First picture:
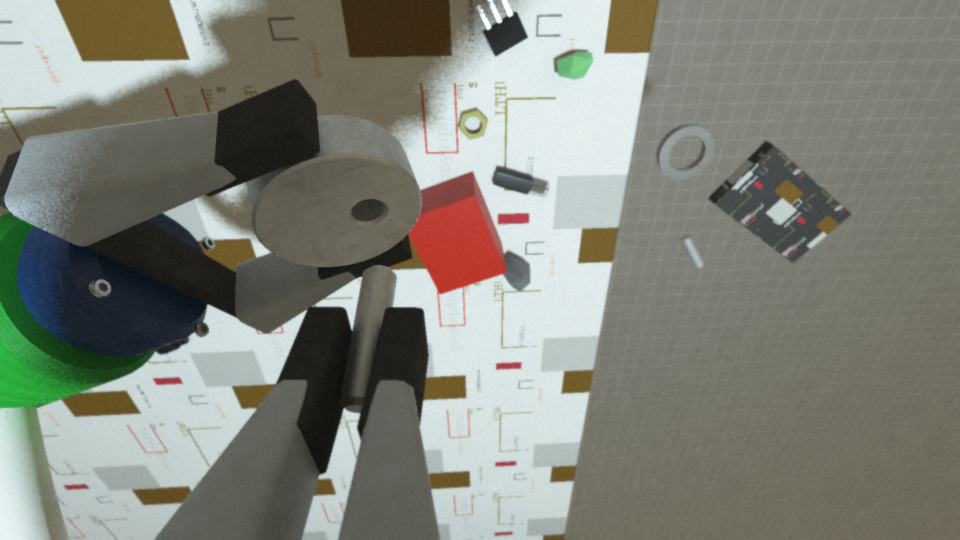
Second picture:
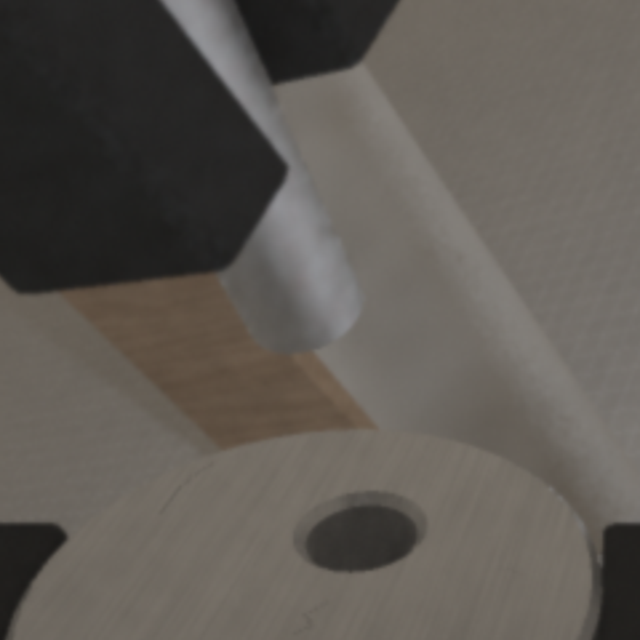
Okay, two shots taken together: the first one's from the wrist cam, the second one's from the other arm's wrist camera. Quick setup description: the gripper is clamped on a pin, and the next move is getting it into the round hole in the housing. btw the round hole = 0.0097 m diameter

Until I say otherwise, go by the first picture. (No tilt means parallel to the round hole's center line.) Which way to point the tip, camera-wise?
Toward the camera.
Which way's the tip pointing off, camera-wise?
Away from the camera.
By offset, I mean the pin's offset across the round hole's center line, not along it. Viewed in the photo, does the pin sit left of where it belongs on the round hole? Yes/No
Yes
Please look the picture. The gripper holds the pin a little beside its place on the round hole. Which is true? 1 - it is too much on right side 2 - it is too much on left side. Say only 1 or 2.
2
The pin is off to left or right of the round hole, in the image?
Left
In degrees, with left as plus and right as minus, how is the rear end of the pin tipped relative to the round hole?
+21°
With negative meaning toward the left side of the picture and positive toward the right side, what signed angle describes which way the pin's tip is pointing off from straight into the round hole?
+21°
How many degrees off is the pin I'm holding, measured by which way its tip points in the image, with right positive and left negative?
21°
